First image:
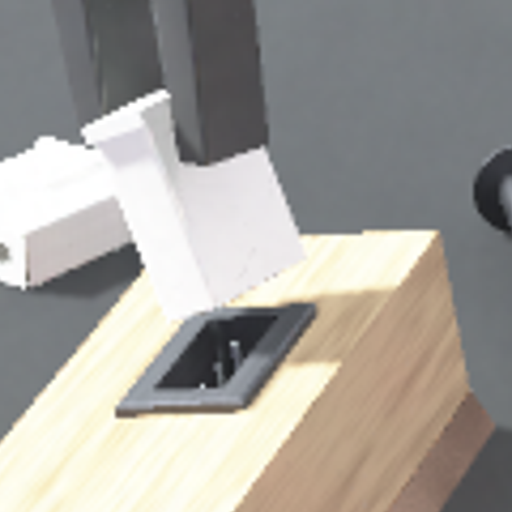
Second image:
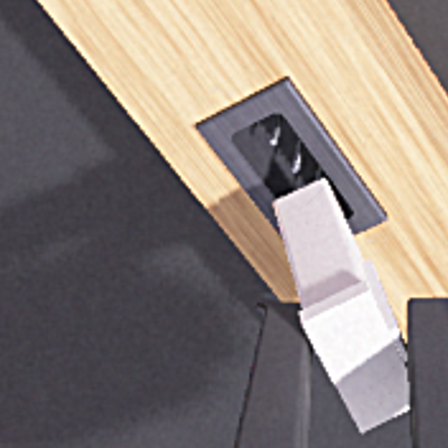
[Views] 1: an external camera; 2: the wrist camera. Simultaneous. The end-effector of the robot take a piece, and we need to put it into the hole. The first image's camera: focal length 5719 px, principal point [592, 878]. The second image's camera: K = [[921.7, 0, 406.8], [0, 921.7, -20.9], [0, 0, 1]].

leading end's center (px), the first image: [239, 291]
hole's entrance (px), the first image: [216, 352]
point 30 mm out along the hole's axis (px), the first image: [167, 120]
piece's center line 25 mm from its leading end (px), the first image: [162, 99]
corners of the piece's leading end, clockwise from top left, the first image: [166, 325], [258, 274], [310, 257], [219, 308]
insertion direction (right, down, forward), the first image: [0.16, 0.87, 0.46]
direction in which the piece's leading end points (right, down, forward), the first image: [0.36, 0.91, 0.21]
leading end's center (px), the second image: [322, 238]
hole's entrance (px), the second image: [293, 176]
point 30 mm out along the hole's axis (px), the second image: [261, 320]
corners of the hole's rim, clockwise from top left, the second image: [227, 136], [279, 110], [356, 215], [306, 238]
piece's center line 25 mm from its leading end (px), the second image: [364, 361]
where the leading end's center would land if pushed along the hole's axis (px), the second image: [325, 222]
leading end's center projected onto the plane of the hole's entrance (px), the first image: [244, 319]
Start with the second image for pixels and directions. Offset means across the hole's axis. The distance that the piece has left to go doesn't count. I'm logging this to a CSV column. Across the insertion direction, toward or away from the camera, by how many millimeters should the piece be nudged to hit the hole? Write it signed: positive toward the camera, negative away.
8
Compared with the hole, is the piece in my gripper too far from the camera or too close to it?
It's too far from the camera.
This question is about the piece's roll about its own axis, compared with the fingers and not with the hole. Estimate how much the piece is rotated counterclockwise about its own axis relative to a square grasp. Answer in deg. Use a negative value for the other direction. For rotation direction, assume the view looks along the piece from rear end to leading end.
18
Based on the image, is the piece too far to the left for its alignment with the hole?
No
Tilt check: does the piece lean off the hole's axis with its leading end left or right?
left
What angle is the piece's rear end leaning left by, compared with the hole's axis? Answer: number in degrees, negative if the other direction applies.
-18
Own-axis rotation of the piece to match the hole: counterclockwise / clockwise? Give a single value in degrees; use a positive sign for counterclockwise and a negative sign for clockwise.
12
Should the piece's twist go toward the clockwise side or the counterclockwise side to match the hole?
counterclockwise
